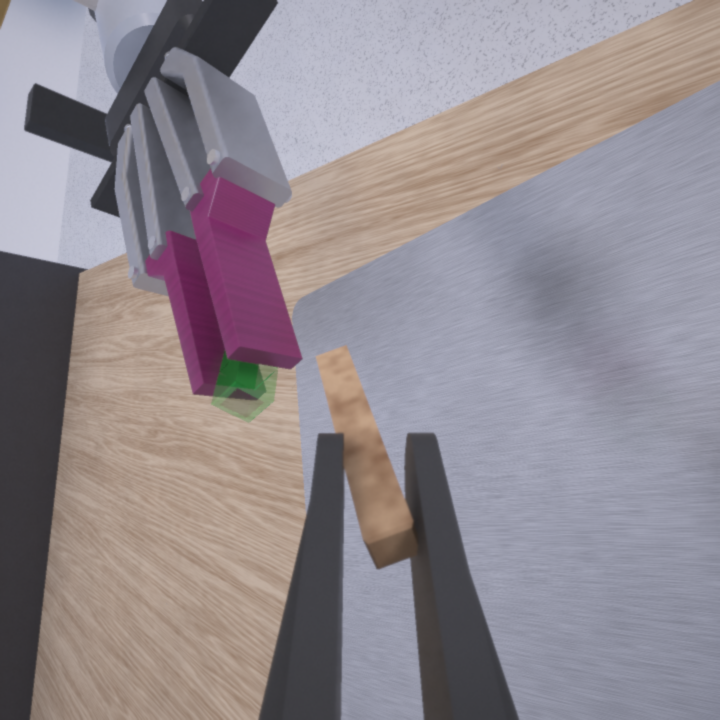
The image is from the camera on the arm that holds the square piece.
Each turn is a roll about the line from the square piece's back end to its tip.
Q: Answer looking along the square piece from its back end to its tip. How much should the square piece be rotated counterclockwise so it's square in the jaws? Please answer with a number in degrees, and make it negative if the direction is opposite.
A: -17
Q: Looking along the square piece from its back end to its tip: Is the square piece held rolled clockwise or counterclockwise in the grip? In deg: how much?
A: 17° counterclockwise
